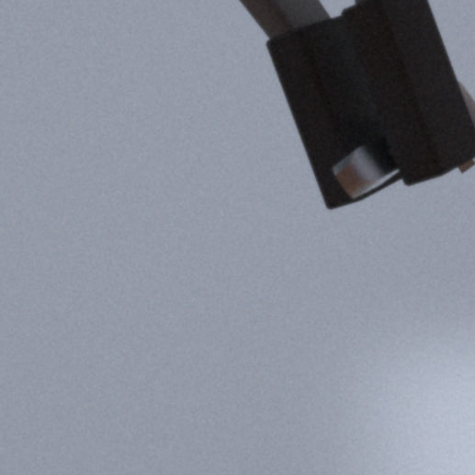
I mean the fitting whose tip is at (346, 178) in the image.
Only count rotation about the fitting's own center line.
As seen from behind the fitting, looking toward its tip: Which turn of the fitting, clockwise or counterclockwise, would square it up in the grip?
counterclockwise
